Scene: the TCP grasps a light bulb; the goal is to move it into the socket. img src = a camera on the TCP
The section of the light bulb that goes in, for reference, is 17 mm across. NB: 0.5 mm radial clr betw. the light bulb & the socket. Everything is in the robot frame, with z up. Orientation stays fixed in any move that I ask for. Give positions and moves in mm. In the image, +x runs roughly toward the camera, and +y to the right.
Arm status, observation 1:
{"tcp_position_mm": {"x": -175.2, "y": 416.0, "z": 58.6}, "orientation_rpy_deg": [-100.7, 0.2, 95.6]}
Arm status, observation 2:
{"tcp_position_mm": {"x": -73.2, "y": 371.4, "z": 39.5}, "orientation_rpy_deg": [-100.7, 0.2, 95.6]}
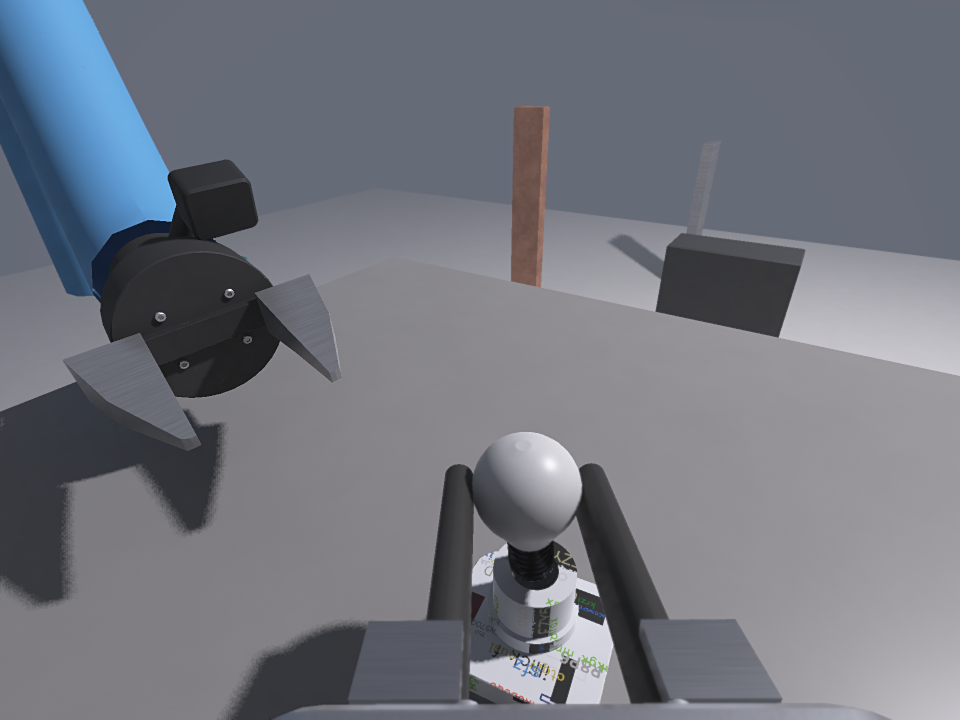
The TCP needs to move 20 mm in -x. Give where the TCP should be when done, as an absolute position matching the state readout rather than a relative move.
{"x": -93.2, "y": 371.4, "z": 39.5}
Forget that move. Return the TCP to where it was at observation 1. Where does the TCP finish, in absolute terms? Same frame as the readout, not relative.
{"x": -175.2, "y": 416.0, "z": 58.6}
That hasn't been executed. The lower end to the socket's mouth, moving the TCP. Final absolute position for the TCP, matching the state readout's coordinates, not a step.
{"x": -73.9, "y": 372.8, "z": 35.2}
